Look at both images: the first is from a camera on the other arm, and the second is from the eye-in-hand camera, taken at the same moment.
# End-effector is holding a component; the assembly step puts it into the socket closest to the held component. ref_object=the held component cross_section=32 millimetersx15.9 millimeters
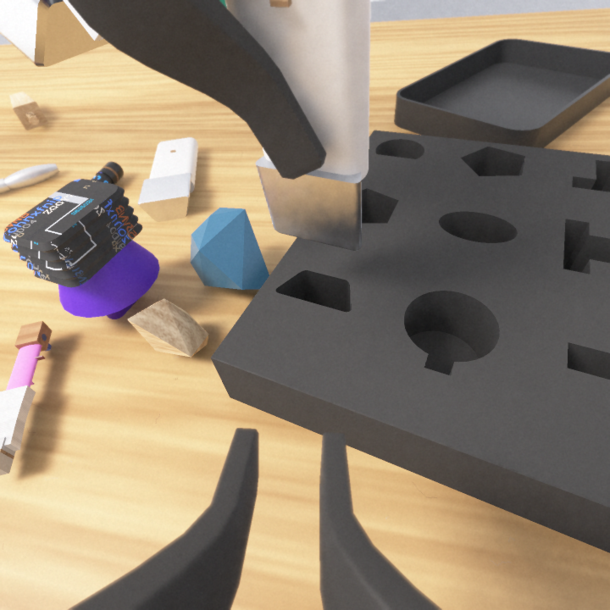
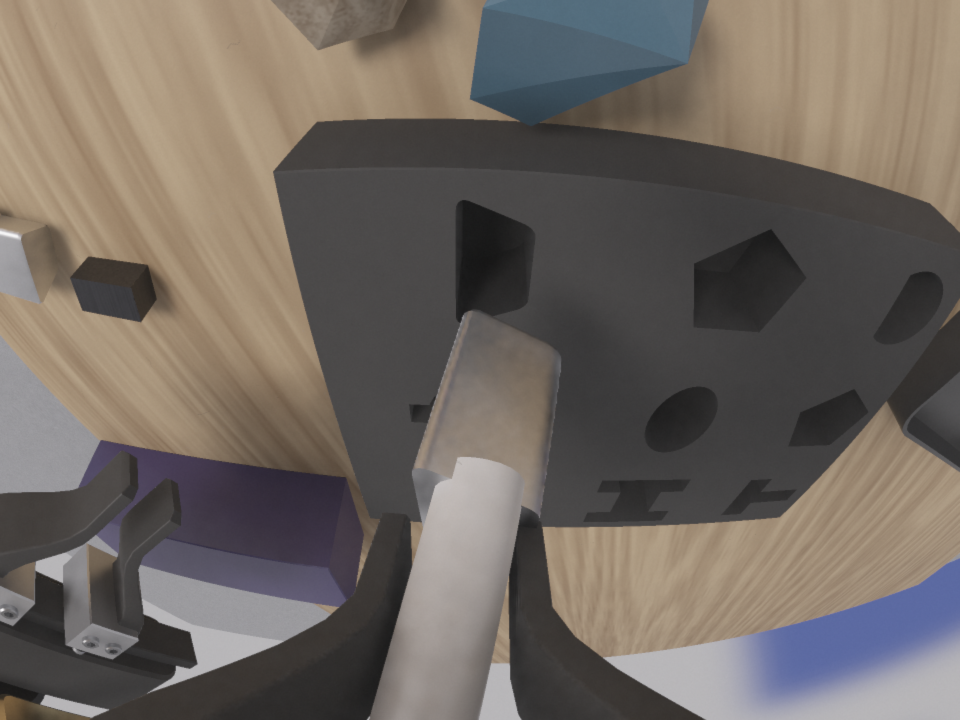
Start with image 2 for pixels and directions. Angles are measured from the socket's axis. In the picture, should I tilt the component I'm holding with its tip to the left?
Yes

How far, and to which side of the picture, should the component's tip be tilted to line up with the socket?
10° to the left

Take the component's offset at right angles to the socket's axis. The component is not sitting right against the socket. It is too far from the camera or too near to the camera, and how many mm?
Too far from the camera, by 3 mm.

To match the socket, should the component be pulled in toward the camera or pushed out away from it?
Pulled in

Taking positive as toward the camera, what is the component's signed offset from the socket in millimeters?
-3 mm

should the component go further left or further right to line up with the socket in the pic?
further left

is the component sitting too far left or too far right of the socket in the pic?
too far right

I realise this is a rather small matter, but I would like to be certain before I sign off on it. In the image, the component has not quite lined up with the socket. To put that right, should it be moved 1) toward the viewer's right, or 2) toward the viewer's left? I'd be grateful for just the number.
2
